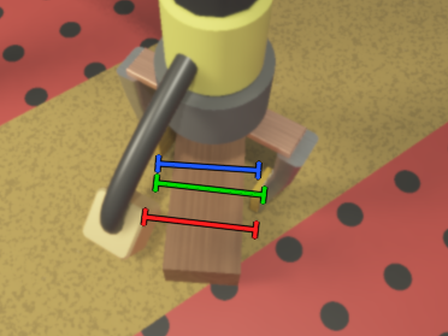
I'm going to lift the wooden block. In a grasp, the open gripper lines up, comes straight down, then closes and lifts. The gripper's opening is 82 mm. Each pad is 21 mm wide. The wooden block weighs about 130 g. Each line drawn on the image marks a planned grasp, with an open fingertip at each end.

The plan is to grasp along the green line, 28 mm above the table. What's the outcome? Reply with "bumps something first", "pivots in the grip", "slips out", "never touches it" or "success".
success
